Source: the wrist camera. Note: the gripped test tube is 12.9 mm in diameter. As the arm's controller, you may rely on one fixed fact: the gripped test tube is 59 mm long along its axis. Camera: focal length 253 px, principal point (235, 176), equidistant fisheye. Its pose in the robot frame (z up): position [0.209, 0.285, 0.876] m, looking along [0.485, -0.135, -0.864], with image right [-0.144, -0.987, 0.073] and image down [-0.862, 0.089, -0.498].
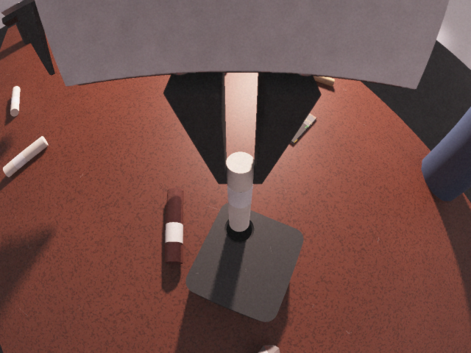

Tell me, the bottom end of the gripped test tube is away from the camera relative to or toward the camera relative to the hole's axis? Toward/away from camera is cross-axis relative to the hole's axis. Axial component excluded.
Away
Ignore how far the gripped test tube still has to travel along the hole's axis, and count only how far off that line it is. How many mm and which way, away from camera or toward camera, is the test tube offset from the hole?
3 mm away from the camera.
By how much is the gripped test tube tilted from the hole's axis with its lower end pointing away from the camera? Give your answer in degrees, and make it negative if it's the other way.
-7
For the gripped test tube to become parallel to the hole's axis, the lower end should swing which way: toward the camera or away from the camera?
Away
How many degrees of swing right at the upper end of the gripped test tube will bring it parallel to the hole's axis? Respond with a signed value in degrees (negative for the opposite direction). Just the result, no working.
+6
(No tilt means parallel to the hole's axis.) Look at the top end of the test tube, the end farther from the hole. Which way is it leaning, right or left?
Left
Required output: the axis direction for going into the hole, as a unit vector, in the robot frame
[0.00, 0.00, -1.00]
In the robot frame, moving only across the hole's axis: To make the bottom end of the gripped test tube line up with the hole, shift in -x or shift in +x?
-x
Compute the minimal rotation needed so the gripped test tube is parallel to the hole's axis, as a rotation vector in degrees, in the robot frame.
[3, -9, 0]
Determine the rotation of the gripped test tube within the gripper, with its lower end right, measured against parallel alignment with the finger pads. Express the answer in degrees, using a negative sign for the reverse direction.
0
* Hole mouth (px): (239, 229)
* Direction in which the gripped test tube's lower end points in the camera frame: [0.00, 0.62, 0.78]
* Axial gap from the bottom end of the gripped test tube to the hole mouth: 2 mm
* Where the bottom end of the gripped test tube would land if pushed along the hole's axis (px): (238, 224)
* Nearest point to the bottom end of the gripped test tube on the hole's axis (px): (239, 227)
